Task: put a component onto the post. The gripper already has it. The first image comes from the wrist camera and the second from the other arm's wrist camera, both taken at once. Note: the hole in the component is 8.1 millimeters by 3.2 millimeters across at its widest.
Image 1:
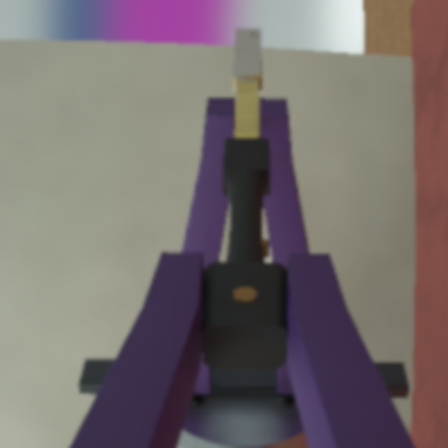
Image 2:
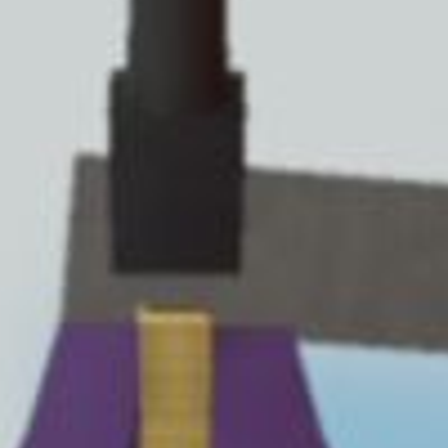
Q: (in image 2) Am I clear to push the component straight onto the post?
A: Yes. It's lined up and straight, so push it straight on.
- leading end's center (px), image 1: [246, 150]
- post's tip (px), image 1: [246, 138]
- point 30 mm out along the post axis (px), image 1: [246, 189]
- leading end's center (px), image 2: [175, 252]
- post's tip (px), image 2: [175, 310]
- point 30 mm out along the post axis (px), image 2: [177, 57]
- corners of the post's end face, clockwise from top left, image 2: [145, 305], [205, 306], [205, 314], [145, 313]
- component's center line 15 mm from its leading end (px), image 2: [176, 126]
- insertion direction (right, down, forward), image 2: [-0.01, 0.81, 0.58]
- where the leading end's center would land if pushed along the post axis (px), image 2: [175, 310]
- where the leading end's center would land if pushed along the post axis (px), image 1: [246, 138]
